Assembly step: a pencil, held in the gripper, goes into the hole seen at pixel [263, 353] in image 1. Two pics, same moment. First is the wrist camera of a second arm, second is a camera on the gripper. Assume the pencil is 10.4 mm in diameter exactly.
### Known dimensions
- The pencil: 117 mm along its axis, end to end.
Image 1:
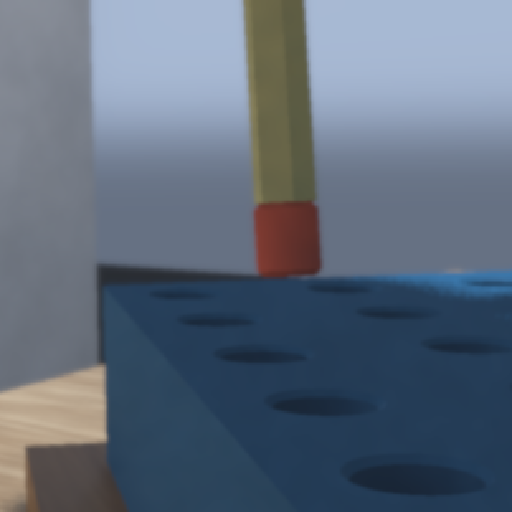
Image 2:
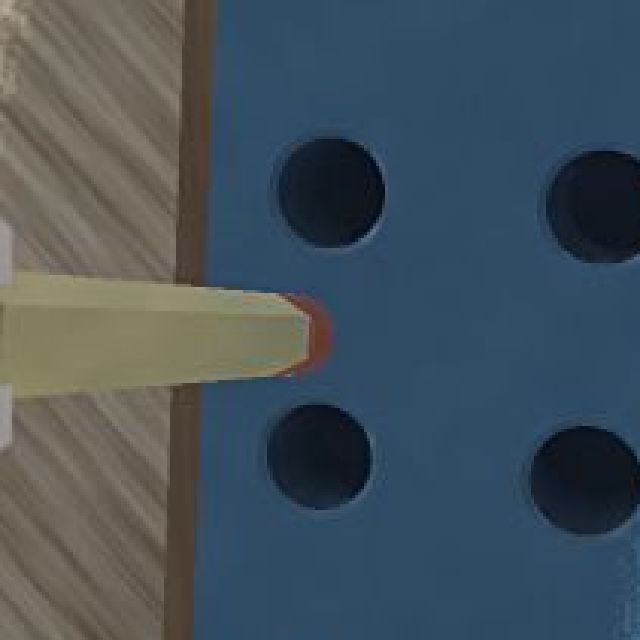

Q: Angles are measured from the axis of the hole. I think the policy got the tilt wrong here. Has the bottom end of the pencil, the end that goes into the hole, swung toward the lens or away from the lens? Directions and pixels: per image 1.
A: toward
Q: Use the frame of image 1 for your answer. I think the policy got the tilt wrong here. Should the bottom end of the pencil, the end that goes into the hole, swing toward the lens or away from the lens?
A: away
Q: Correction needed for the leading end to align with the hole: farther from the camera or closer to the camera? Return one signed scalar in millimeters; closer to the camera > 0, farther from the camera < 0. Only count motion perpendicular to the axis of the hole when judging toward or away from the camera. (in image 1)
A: -18
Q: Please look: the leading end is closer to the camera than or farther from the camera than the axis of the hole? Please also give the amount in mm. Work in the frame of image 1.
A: Closer, 18 mm
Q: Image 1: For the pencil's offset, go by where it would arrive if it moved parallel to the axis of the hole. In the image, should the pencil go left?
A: Yes
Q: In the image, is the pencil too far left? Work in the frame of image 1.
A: No
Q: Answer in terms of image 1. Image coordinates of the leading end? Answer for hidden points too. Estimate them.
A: [289, 276]
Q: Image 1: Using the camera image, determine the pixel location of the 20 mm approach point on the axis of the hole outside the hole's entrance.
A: [260, 238]
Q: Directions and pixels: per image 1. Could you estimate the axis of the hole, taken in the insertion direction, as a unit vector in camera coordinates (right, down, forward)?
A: [0.02, 1.00, -0.01]
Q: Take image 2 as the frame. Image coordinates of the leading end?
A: [297, 335]
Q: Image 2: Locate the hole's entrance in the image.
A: [329, 192]
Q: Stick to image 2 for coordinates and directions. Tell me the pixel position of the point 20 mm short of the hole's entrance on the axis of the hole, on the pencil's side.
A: [292, 198]
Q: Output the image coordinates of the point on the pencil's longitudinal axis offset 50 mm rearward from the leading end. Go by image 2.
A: [175, 335]
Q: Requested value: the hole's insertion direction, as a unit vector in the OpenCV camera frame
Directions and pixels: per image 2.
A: [0.25, -0.11, 0.96]
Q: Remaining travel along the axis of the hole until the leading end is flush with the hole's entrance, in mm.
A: 16 mm
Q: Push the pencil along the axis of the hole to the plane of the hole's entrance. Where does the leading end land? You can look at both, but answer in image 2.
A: [325, 322]
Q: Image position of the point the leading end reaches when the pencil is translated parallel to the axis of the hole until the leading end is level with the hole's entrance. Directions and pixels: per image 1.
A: [292, 374]
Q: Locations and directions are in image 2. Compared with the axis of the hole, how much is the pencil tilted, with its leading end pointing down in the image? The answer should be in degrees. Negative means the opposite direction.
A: +6
